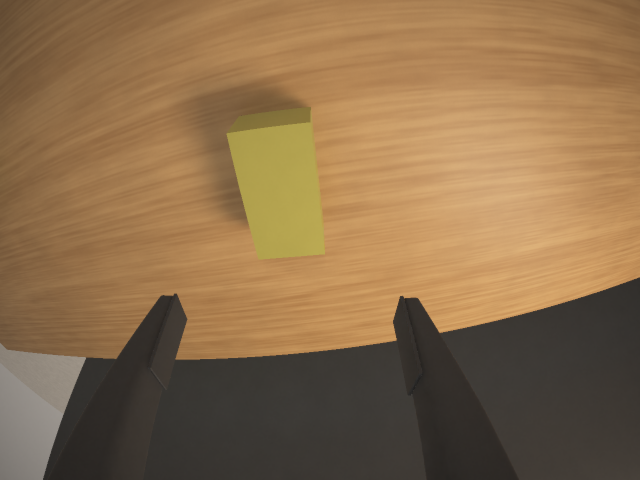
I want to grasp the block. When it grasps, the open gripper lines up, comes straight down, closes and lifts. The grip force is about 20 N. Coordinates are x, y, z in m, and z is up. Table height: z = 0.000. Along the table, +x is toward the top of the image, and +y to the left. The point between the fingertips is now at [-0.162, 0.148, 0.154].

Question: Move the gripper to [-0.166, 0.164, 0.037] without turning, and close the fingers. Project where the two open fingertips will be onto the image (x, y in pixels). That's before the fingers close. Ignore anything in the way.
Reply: [213, 183] and [338, 182]

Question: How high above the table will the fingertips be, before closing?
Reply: 0.037 m

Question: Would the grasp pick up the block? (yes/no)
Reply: yes

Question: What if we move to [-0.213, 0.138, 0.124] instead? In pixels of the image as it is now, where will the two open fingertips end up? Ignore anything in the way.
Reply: [237, 324] and [389, 324]

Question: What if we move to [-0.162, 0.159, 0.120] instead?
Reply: [181, 254] and [360, 256]

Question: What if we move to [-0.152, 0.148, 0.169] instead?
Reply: [164, 317] and [408, 320]

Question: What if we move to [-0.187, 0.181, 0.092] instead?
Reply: [173, 255] and [314, 257]

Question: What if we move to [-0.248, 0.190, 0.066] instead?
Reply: [195, 292] and [304, 295]

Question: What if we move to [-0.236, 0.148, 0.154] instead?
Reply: [221, 386] and [373, 388]

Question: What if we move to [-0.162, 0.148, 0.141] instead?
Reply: [190, 284] and [390, 285]

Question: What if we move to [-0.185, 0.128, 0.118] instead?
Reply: [247, 284] and [412, 283]
